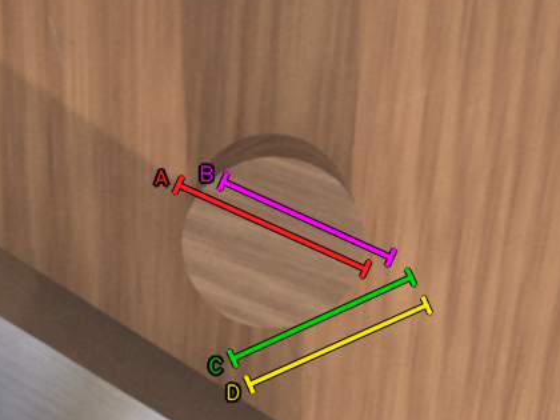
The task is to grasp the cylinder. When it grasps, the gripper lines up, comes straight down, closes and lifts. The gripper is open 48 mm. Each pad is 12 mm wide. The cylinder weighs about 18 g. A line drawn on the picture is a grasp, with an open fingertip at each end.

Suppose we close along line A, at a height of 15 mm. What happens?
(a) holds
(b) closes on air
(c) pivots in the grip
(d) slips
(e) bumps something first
a
